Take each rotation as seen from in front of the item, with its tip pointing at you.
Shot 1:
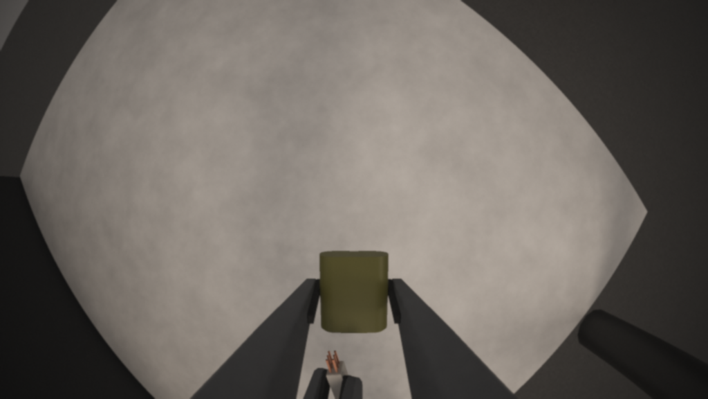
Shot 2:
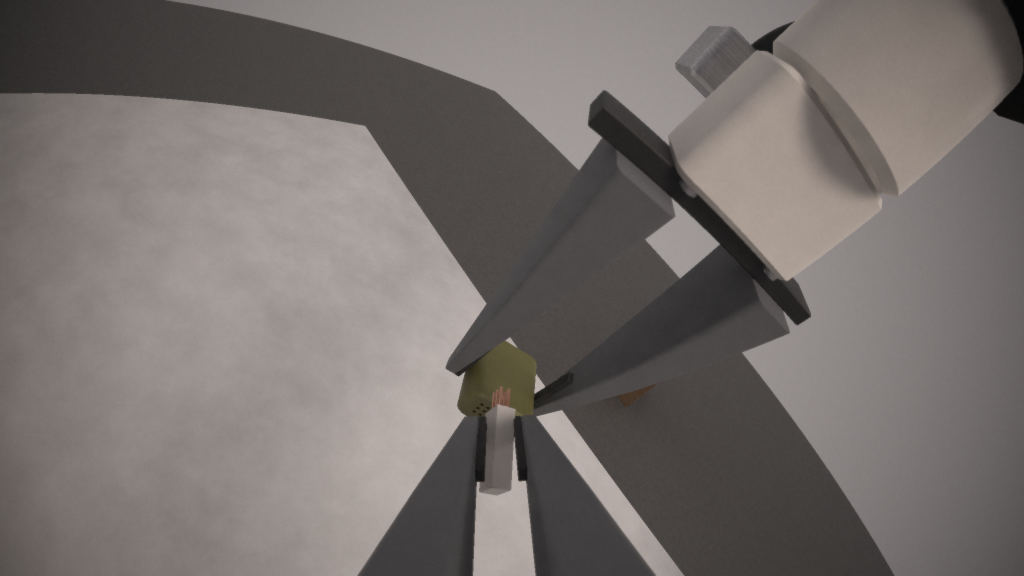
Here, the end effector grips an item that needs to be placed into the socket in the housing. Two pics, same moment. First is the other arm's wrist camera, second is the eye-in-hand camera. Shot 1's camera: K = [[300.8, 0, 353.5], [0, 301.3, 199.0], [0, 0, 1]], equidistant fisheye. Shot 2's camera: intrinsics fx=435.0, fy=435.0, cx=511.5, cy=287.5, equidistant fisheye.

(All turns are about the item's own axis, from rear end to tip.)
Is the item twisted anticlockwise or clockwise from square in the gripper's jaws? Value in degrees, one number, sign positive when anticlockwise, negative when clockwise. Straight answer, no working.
28
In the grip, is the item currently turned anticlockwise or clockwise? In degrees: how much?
anticlockwise, 28°
